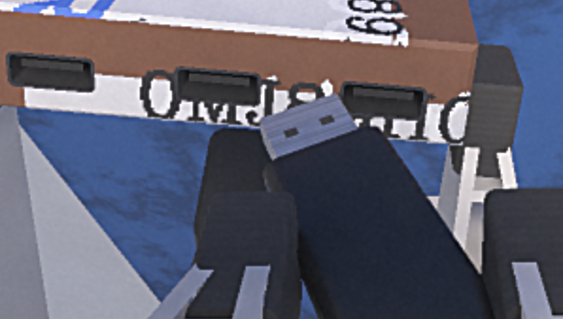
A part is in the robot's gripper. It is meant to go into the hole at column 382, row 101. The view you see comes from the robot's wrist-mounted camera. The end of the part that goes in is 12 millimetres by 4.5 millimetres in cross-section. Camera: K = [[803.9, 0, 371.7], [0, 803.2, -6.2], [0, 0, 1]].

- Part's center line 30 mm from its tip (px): (375, 256)
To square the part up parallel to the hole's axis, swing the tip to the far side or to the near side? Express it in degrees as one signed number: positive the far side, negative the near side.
1
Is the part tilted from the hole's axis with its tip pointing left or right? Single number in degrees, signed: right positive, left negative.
-22
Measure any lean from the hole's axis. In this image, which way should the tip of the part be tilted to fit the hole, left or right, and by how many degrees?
Right, 22 degrees
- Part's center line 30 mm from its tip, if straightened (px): (276, 260)
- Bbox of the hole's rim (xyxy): [341, 83, 424, 118]
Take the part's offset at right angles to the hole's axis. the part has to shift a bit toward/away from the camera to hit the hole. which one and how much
away, 2.0 mm
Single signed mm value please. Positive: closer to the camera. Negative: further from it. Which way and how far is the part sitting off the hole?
2.0
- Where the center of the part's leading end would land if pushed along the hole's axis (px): (305, 84)
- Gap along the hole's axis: 9.7 mm
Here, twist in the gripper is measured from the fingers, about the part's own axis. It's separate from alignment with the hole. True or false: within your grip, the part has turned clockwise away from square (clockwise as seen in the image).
False
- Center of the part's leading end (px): (300, 117)
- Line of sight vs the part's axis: 37°
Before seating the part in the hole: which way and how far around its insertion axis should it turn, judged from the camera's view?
clockwise 14°
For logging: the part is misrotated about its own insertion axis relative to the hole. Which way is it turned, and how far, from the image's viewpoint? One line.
counterclockwise 14 degrees
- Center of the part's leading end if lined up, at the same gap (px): (383, 135)
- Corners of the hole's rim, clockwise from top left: (344, 83), (424, 90), (420, 118), (341, 111)
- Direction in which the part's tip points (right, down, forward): [-0.36, -0.41, 0.84]
